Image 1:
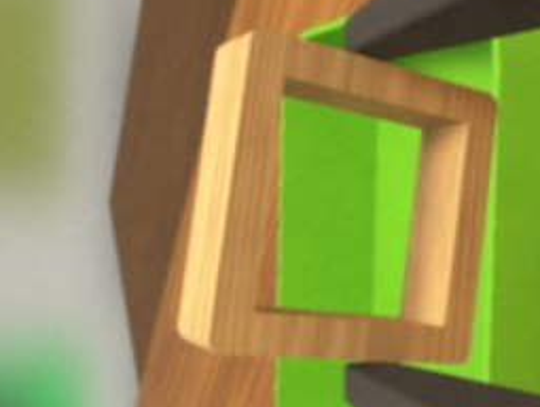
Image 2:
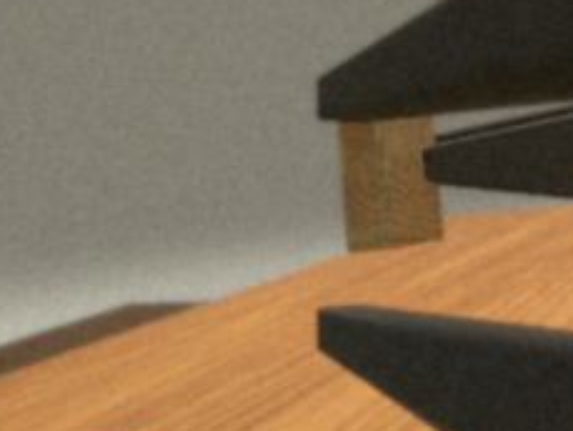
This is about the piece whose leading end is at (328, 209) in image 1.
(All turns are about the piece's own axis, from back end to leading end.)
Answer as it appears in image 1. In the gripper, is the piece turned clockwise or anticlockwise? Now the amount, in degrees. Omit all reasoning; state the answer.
clockwise, 8 deg
